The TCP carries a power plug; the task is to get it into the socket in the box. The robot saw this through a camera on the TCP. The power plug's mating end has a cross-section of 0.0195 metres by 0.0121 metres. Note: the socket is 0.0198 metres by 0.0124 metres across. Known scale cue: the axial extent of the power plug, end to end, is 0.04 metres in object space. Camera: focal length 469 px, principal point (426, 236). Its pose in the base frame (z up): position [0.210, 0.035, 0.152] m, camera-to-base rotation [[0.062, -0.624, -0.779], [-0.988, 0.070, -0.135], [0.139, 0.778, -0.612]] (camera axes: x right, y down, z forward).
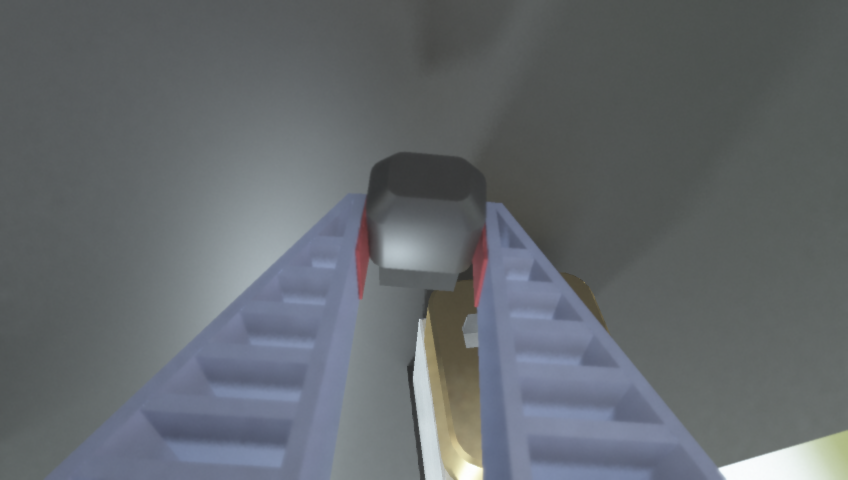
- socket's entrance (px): (490, 328)
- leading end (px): (417, 268)
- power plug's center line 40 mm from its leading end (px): (429, 177)
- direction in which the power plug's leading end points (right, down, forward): [-0.07, 0.50, 0.86]
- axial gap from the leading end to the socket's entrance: 41 mm
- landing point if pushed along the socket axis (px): (412, 337)
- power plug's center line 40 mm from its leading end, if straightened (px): (427, 155)
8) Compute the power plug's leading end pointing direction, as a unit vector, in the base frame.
[-0.99, -0.01, -0.14]
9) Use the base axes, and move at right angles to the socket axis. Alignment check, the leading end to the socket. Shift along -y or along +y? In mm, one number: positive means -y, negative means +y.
27
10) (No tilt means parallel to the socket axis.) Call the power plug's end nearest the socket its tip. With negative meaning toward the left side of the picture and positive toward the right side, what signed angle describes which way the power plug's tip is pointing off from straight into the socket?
-3°
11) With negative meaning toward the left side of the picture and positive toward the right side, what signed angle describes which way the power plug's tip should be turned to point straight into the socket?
+3°
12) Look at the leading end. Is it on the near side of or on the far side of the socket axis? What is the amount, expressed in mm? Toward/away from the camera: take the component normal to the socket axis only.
near side, 10 mm
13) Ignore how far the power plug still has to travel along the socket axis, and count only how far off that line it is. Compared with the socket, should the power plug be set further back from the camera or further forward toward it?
Further back
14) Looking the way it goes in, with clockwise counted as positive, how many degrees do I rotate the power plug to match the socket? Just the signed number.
-11
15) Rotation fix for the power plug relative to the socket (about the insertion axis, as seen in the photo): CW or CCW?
CCW
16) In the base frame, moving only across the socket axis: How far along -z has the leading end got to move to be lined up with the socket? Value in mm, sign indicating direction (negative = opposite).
0
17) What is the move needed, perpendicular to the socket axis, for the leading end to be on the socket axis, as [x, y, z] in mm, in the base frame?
[0.0, -27.4, -0.3]
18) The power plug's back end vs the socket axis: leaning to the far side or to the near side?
near side
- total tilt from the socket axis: 8 degrees
